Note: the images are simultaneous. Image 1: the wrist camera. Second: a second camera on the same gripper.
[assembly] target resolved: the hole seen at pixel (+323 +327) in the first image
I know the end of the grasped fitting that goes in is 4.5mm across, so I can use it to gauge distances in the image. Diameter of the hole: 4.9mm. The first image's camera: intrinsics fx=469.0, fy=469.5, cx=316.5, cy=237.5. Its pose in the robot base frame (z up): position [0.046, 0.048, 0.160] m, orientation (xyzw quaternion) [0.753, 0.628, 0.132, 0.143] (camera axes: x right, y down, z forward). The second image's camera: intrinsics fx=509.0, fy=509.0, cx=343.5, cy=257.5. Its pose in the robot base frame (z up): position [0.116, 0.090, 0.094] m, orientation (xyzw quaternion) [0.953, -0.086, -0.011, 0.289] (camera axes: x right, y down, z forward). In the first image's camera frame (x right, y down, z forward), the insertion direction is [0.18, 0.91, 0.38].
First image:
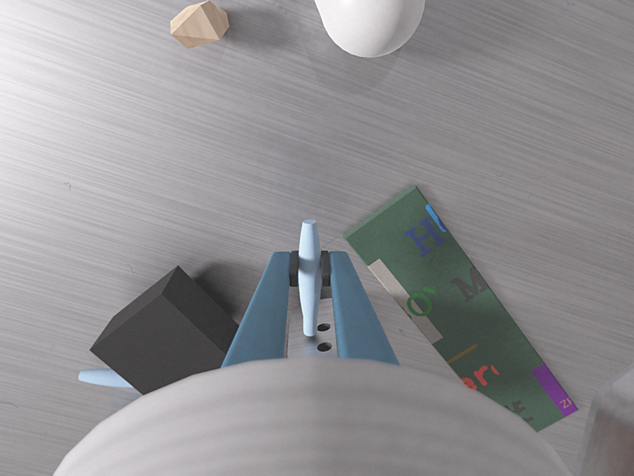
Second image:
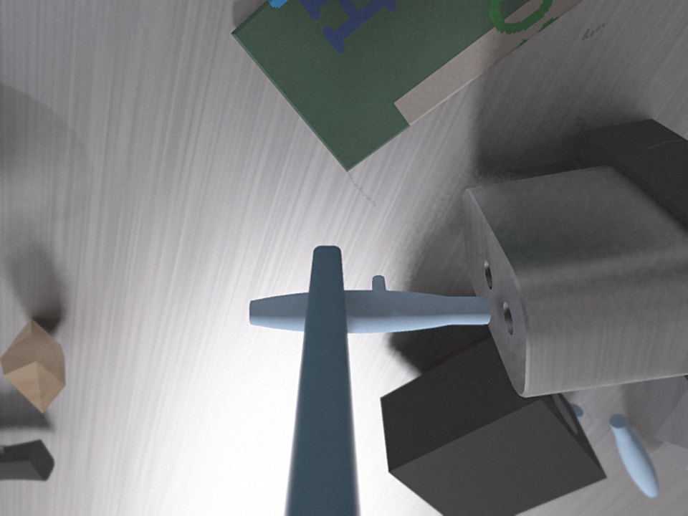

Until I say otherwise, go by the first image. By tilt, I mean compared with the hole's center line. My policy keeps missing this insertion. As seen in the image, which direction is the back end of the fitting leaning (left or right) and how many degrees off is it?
Right, 10.2 degrees
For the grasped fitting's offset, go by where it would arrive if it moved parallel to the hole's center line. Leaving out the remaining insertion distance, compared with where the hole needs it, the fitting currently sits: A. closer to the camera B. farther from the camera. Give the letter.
A
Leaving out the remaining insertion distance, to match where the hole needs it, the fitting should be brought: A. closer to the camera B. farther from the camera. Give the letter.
B
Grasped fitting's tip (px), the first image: (310, 332)
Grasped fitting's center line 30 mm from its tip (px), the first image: (309, 248)
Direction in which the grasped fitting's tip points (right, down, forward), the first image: [0.00, 0.93, 0.37]
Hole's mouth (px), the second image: (488, 275)
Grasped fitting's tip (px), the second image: (487, 310)
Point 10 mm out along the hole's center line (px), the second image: (427, 284)
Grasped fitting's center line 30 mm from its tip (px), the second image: (303, 312)
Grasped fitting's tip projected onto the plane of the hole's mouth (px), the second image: (494, 309)
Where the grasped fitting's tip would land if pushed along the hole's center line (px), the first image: (311, 335)
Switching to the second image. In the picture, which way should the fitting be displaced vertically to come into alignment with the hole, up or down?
Up
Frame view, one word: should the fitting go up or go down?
up
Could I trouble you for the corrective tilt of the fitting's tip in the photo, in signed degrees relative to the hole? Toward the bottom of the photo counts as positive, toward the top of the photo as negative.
-8.2°
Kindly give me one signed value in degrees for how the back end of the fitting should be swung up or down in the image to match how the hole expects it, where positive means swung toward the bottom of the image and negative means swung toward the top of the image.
+8.2°
